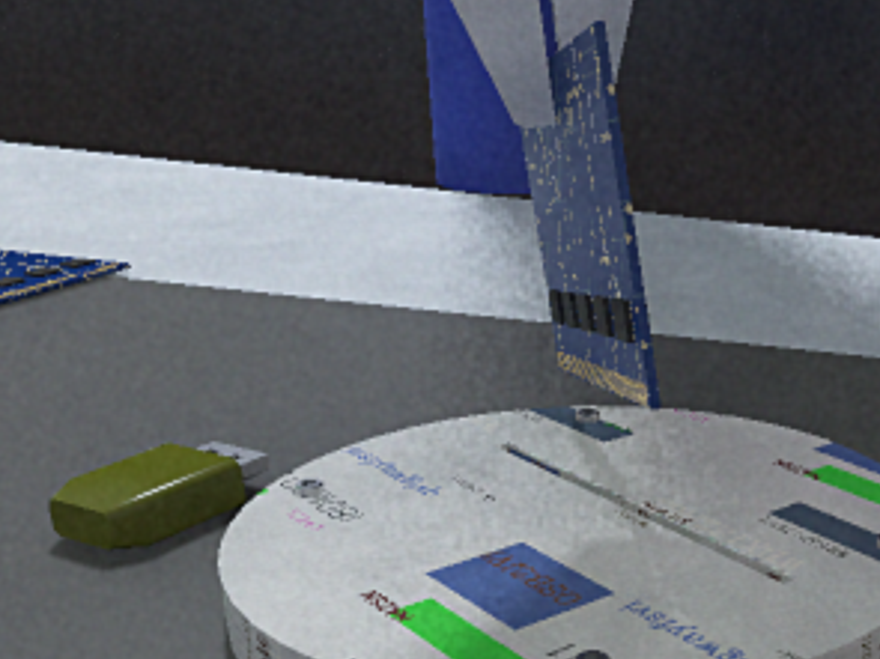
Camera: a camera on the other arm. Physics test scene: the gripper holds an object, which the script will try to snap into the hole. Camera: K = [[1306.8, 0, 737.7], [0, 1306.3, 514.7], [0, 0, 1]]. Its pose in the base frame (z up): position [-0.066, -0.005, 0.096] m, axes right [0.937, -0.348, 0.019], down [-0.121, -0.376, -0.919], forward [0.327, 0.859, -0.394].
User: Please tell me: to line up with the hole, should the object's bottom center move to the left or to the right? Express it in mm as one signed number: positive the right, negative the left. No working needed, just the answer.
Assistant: 4.3

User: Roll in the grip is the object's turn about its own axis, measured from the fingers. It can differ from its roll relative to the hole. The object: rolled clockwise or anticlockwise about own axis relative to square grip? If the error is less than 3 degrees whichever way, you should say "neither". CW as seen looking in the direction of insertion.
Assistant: anticlockwise

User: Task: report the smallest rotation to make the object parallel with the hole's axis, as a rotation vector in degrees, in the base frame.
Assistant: [12, 5, 0]

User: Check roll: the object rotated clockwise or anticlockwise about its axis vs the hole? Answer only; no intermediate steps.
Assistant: clockwise

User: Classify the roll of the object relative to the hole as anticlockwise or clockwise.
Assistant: clockwise

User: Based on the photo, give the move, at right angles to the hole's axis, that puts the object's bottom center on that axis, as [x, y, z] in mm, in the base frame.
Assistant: [0.0, -16.2, 0.0]

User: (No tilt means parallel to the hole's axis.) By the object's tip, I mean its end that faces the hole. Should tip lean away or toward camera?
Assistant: away

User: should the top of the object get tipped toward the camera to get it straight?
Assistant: yes

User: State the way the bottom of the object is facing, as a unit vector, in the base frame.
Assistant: [0.08, -0.21, -0.97]

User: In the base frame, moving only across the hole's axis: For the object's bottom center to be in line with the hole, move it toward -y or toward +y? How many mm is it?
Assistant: 16.2 mm -y

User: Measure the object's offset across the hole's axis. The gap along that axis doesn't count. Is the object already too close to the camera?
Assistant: No

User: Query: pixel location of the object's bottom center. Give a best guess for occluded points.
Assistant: (602,386)

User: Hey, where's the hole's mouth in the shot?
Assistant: (630,505)

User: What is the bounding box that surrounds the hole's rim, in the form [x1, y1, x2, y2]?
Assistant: [500, 444, 792, 581]

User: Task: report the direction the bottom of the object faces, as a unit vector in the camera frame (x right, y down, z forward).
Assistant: [0.13, 0.96, 0.23]

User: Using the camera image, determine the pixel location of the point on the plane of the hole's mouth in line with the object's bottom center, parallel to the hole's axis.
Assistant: (604,471)

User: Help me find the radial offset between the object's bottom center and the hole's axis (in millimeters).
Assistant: 16.2
